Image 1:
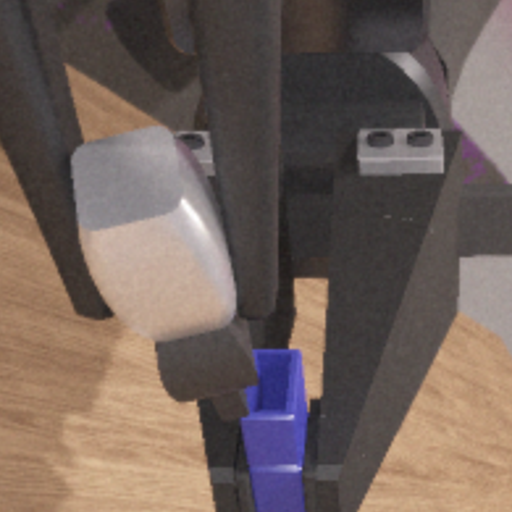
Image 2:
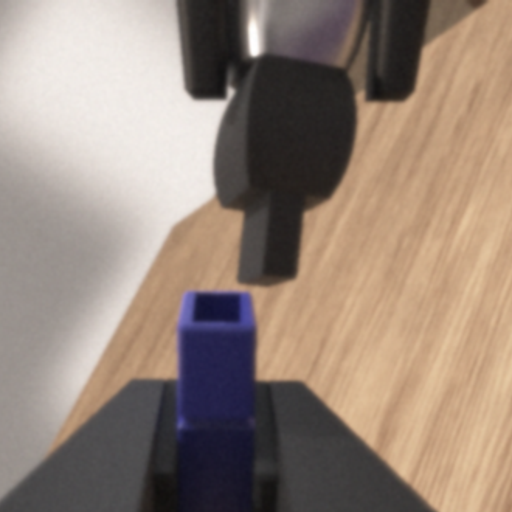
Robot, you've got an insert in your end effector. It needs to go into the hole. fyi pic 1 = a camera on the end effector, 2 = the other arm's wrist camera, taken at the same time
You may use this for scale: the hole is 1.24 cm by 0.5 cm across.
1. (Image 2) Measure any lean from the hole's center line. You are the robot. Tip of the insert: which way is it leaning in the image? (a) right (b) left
b
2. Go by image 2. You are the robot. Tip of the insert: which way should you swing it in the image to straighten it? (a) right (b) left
a
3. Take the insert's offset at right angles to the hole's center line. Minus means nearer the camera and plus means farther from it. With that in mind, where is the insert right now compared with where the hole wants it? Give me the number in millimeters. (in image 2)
+3.3 mm
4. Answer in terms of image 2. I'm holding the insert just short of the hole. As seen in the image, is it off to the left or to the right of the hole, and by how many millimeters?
To the right, 4.8 mm
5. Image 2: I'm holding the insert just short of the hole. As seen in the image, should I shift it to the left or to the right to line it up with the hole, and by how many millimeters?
To the left, 4.8 mm
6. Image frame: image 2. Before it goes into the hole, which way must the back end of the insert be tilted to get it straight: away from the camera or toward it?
The back end must be tilted 19° toward the camera.
